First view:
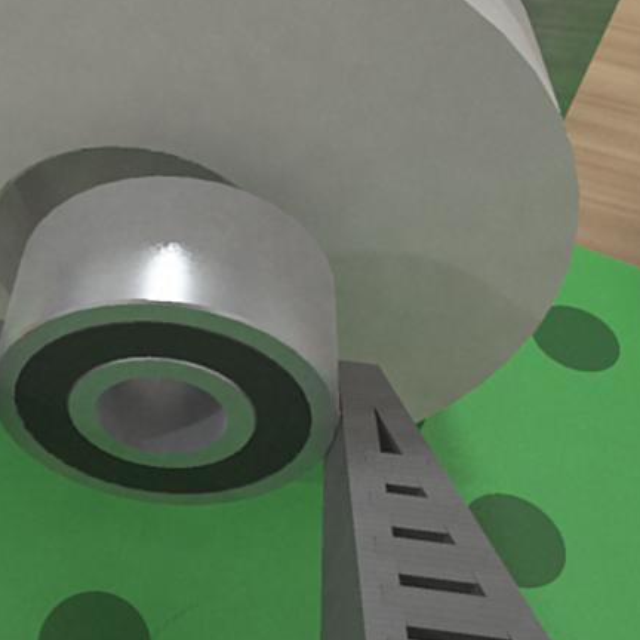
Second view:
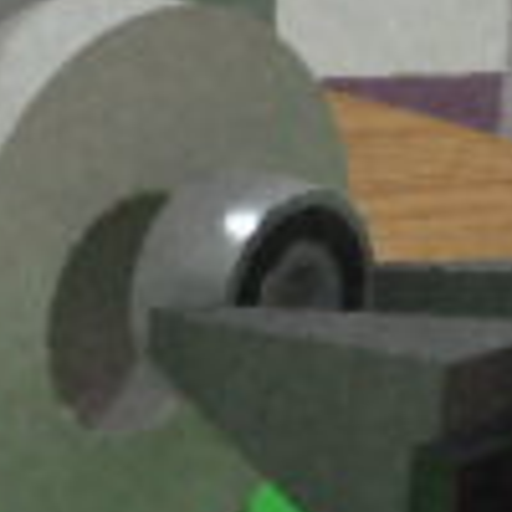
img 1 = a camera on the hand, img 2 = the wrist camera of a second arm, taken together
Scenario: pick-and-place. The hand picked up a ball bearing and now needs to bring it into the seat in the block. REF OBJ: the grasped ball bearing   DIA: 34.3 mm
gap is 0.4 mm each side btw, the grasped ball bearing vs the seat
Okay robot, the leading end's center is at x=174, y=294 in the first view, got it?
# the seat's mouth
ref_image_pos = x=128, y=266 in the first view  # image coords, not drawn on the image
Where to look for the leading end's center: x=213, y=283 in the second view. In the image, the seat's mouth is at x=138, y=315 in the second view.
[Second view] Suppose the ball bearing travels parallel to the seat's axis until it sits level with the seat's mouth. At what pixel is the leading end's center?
x=167, y=271
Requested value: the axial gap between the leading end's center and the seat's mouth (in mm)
9.0
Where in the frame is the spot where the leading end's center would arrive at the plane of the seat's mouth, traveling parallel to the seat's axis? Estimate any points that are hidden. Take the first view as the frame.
x=181, y=237
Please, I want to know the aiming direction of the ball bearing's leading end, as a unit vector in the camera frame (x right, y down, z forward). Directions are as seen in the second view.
[-0.75, -0.29, 0.60]
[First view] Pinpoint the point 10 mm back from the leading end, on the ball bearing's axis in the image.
x=166, y=367
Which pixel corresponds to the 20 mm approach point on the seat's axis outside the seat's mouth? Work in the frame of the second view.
x=243, y=346
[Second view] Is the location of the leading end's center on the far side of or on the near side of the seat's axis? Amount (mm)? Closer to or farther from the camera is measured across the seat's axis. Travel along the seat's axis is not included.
3.6 mm to the far side
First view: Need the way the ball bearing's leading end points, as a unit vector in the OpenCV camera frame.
[0.12, -0.72, 0.68]
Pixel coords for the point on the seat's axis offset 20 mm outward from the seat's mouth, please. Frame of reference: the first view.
x=107, y=401
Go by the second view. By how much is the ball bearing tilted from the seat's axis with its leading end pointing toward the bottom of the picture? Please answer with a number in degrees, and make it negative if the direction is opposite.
-1.0
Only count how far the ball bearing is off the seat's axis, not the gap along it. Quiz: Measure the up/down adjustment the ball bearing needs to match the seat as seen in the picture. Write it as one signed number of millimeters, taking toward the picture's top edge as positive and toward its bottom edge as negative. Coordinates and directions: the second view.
-7.4 mm
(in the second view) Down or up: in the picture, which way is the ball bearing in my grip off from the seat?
up
